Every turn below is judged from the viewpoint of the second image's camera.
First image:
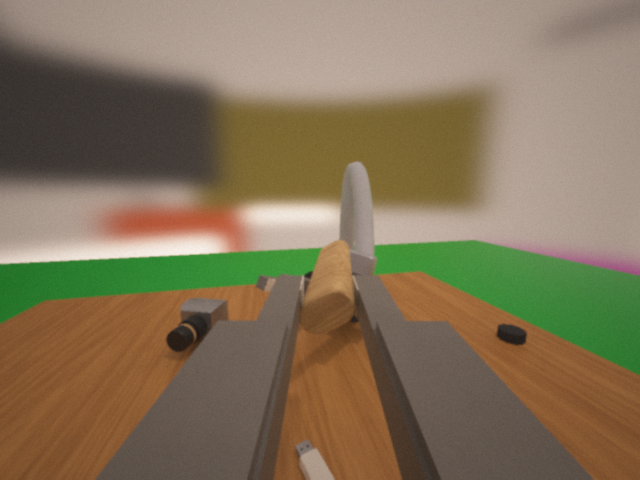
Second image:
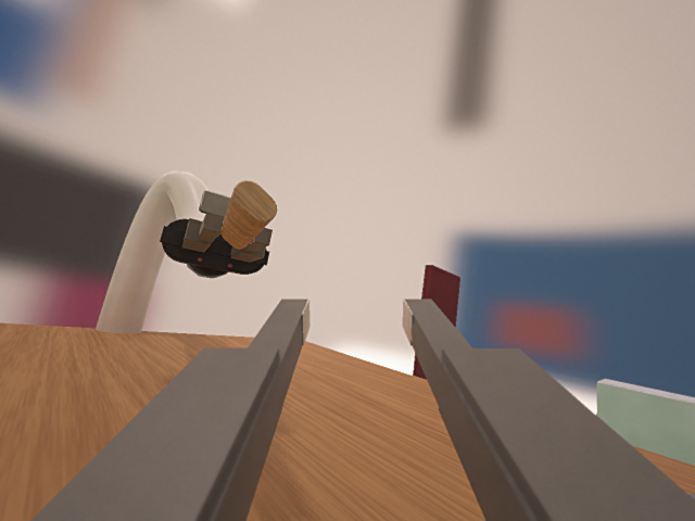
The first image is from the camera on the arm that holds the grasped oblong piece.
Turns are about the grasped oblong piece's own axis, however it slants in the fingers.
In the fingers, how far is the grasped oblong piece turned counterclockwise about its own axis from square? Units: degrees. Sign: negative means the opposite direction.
-31
